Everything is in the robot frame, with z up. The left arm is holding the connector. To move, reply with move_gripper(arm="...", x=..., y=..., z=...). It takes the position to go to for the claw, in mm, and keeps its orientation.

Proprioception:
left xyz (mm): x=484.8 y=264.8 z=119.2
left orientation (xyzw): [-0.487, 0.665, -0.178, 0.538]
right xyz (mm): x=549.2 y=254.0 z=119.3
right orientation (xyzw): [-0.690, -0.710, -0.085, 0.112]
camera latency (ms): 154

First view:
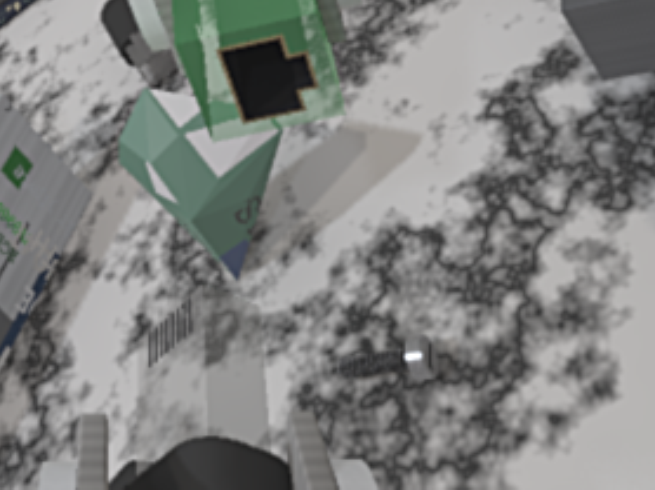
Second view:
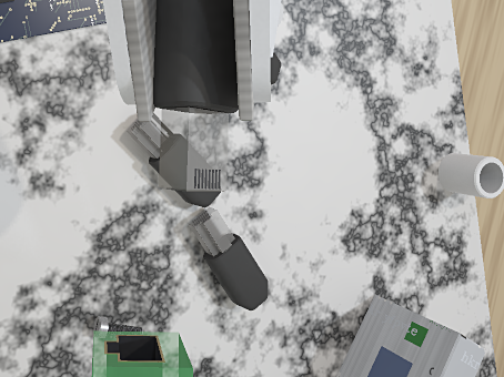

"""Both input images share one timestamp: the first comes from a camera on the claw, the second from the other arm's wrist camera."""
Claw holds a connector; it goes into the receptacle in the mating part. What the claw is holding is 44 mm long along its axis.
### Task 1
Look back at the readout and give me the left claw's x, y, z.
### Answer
x=484.8 y=264.8 z=119.2
